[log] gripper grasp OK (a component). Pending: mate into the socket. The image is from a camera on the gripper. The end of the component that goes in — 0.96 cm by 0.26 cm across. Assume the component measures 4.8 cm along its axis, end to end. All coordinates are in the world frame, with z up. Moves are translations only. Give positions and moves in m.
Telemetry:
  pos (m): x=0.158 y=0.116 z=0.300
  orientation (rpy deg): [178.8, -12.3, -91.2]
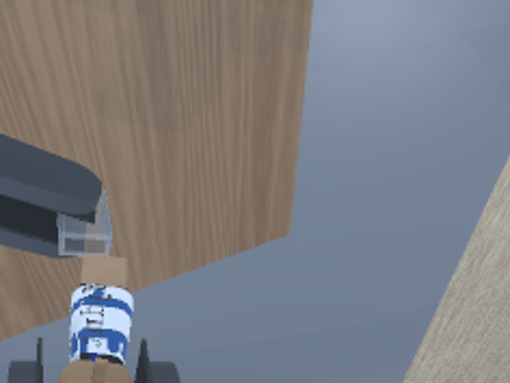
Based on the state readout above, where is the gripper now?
x=0.158 y=0.116 z=0.300
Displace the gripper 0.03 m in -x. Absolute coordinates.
x=0.128 y=0.116 z=0.300
